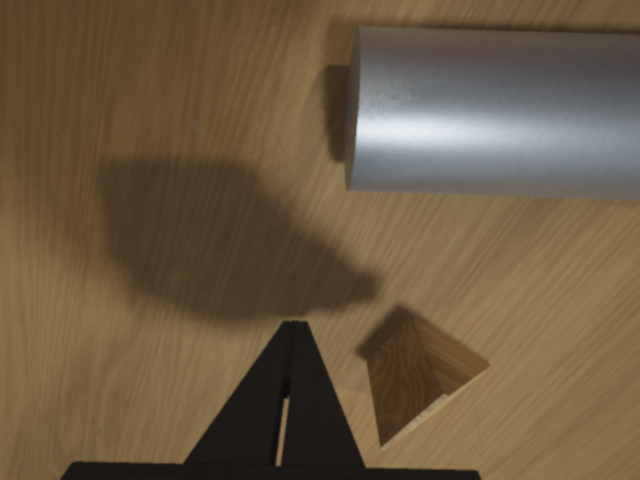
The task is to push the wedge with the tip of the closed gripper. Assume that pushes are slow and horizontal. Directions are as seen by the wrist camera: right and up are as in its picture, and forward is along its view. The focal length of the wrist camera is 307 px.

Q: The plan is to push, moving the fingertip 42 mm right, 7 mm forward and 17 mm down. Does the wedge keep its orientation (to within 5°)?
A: Yes
